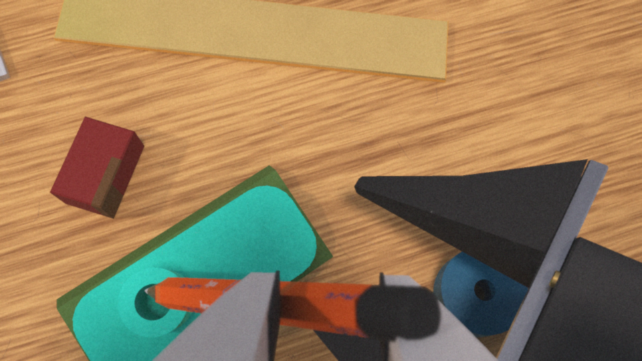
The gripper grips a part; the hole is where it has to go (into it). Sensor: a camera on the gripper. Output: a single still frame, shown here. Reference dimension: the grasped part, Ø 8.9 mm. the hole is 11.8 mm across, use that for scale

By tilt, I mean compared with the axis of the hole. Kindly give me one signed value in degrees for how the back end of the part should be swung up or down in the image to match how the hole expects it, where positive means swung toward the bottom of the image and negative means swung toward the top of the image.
-2°
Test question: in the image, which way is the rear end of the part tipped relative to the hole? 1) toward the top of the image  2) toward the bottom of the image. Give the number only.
2
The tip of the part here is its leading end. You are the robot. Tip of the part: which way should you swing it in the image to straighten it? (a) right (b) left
a
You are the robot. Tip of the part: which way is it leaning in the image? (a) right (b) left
b
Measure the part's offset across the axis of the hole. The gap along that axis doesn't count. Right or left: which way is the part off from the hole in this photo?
It's off to the left.
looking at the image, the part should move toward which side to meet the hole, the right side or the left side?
the right side
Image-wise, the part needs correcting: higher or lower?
Lower
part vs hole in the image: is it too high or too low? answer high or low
high
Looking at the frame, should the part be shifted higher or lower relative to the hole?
Lower
